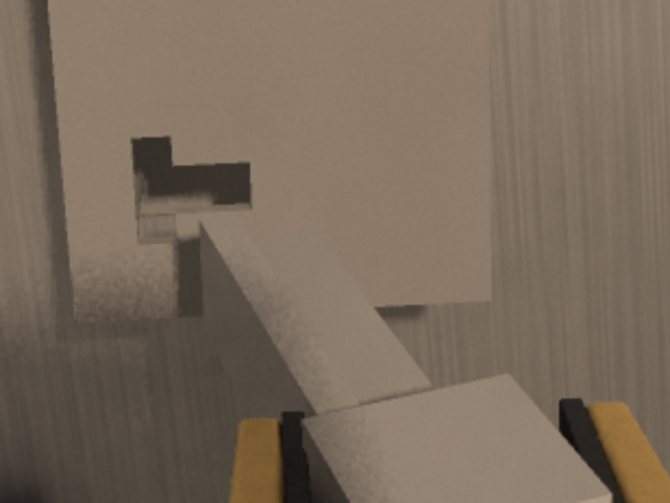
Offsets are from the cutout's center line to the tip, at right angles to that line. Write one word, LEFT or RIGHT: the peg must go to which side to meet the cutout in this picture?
LEFT
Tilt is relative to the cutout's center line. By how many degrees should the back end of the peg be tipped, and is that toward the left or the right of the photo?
16°, toward the left.
